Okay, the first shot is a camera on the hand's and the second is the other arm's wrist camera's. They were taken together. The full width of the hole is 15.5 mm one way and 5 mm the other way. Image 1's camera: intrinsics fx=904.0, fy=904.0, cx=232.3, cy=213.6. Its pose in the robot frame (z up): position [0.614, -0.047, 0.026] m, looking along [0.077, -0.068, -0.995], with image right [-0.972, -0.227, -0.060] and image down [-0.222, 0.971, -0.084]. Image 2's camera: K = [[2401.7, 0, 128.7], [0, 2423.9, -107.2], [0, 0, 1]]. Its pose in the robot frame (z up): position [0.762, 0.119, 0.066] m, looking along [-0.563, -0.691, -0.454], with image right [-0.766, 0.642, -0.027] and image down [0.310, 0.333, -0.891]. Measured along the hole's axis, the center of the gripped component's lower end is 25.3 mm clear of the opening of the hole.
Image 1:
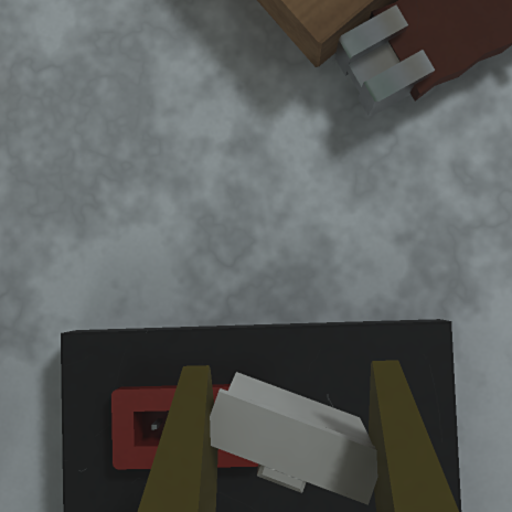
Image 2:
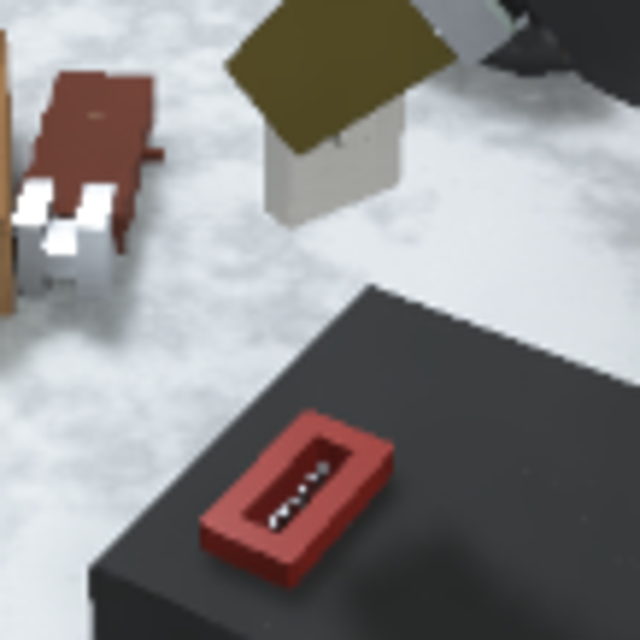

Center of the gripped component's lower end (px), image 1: (291, 412)
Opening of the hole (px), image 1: (187, 427)
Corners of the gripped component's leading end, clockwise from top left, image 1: (236, 371), (359, 417), (346, 454), (223, 408)
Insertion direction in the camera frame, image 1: [0.06, 0.08, 0.99]
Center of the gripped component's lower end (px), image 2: (332, 199)
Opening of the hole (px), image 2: (298, 483)
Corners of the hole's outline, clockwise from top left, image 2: (316, 434), (356, 451), (280, 535), (239, 516)
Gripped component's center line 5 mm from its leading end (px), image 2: (333, 160)
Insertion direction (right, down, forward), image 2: [0.03, 0.89, 0.45]
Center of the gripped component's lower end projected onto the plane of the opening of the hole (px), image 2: (329, 390)
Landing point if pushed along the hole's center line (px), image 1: (290, 388)

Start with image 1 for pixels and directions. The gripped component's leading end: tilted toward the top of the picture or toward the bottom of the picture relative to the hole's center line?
Up

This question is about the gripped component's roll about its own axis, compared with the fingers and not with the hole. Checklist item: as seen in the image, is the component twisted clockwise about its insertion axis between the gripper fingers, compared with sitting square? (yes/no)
Yes

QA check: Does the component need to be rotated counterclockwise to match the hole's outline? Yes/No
Yes

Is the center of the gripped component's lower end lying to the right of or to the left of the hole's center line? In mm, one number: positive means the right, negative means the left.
14.8

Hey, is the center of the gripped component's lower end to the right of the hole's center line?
Yes

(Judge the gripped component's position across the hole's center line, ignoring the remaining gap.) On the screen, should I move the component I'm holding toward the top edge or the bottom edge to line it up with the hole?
bottom

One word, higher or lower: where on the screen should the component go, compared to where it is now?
lower

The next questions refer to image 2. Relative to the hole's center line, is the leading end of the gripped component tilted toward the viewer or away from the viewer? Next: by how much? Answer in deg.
1° away

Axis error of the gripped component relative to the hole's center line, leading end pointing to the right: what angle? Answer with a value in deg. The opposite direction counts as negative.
-1
